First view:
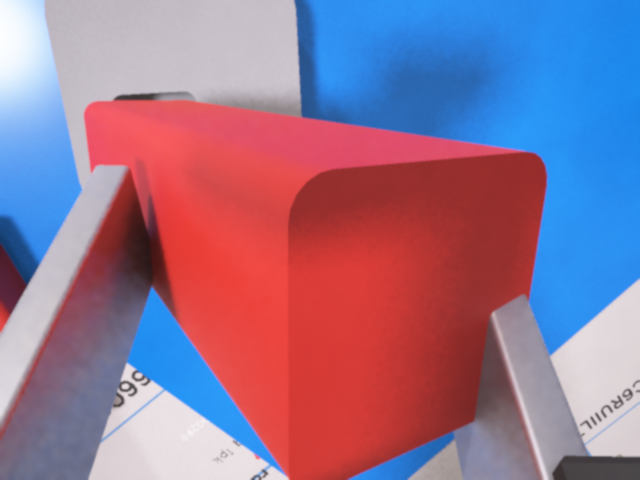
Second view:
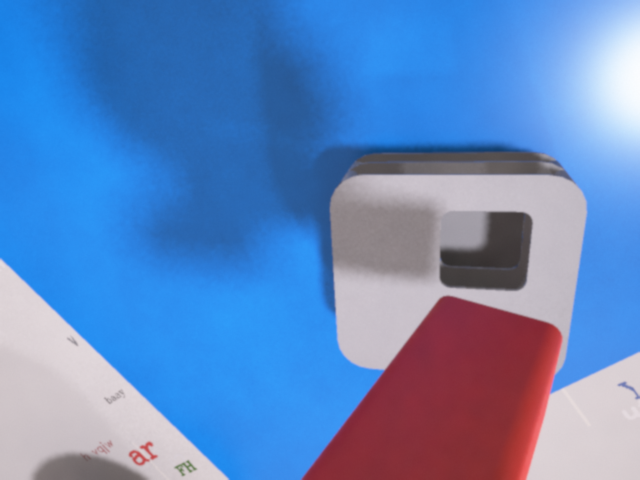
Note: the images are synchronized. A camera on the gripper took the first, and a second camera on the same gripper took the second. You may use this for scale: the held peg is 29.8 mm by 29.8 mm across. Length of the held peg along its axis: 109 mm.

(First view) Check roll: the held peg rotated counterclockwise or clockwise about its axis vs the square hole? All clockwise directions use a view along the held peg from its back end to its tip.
clockwise

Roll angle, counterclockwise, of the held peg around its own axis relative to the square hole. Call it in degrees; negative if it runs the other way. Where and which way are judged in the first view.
-4

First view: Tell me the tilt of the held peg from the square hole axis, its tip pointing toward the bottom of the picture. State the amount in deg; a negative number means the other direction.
1

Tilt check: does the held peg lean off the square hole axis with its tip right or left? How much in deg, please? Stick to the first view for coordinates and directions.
left, 19 deg

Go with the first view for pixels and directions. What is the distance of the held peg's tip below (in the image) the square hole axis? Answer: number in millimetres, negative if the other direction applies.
-2.1

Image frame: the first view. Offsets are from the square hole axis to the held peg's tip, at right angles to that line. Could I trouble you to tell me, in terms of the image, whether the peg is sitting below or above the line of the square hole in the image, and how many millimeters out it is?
Above, 2.1 mm

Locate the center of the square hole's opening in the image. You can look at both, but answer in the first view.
(159, 134)

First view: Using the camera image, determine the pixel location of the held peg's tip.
(149, 157)

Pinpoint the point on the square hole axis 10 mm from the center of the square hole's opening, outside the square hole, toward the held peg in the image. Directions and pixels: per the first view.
(157, 138)

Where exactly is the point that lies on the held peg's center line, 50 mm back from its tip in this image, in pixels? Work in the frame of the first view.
(213, 194)

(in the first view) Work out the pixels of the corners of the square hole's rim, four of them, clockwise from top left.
(109, 95), (195, 90), (204, 170), (124, 177)

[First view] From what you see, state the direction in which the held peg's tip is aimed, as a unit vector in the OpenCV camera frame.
[-0.52, -0.27, 0.81]

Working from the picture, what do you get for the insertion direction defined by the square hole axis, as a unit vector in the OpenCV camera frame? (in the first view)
[-0.22, -0.33, 0.92]

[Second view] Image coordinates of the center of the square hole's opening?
(484, 251)

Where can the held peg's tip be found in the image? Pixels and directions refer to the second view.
(489, 359)

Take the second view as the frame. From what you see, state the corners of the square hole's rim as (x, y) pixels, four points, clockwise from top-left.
(441, 210), (534, 212), (525, 291), (438, 287)

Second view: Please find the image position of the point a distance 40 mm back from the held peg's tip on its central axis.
(433, 473)

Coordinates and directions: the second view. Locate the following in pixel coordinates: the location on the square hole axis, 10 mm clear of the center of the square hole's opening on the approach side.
(485, 263)

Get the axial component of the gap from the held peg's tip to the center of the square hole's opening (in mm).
62.2 mm

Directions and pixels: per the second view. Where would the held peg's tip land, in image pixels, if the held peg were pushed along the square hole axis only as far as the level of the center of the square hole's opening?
(476, 256)

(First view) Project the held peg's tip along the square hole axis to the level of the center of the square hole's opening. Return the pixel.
(164, 128)
